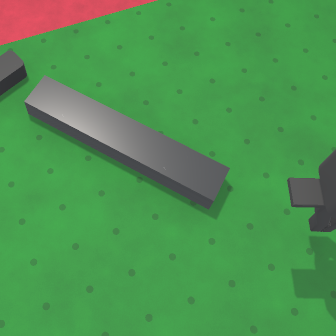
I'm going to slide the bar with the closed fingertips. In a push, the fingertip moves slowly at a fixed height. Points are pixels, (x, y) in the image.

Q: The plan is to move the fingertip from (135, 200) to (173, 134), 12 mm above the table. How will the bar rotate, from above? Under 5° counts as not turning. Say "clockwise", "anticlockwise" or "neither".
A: anticlockwise
